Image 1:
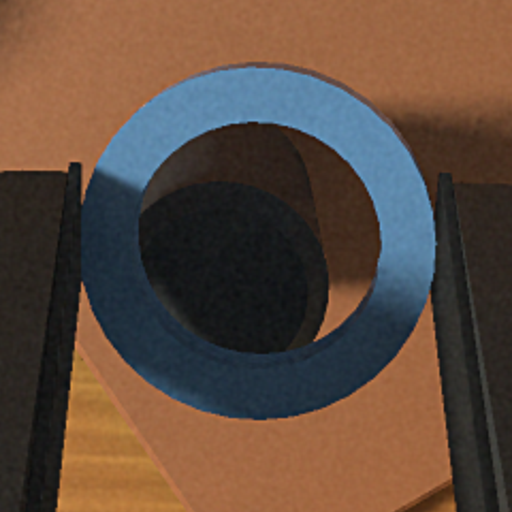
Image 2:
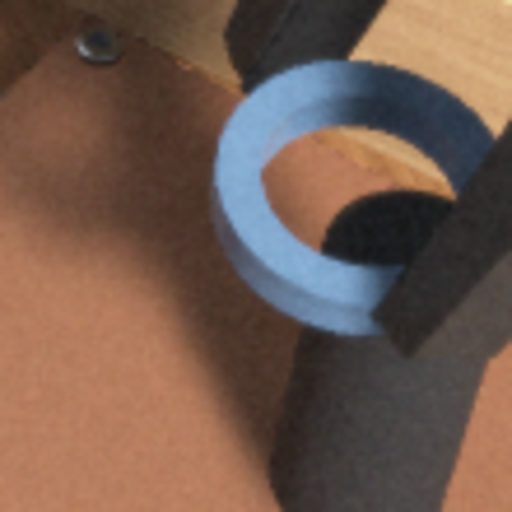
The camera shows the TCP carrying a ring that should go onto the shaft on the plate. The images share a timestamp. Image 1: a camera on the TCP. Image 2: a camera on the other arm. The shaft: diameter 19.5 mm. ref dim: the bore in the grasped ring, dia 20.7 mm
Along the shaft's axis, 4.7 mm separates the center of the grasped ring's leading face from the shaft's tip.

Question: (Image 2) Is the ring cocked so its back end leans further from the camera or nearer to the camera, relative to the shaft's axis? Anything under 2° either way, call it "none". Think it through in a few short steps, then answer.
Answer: If it were straight, the ring would be seen about 42° from end-on
It's seen about 36° from end-on
Its back end leans 42 - 36 = 6° nearer to the camera, so its leading end points further from the camera
So: Nearer
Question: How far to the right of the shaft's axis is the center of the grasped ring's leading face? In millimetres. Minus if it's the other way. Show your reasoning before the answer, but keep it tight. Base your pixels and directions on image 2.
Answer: Leading end at (357, 211), shaft at (420, 249)
Gap along the axis ≈ 4.7 mm
Pushed straight on, it lands at (349, 241)
Its miss has a component of 71.4 px to the left
Scale that way ≈ 10.02 px/mm
Offset = 71.4 / 10.02 = 7.1 mm
So: -7.1
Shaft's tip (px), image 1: (219, 294)
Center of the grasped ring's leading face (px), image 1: (259, 235)
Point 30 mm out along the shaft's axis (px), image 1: (219, 402)
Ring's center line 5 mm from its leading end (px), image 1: (255, 246)
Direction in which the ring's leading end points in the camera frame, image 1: [0.09, -0.22, 0.97]
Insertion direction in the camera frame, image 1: [0.01, -0.28, 0.96]
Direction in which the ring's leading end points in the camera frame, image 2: [-0.10, 0.67, 0.74]
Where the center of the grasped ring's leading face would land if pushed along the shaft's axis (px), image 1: (258, 222)
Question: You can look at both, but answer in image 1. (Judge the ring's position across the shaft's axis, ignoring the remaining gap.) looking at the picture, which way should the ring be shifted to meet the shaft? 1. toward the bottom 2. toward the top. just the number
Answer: 1
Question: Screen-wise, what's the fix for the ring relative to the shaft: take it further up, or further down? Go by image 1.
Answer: Take it further down on the screen.
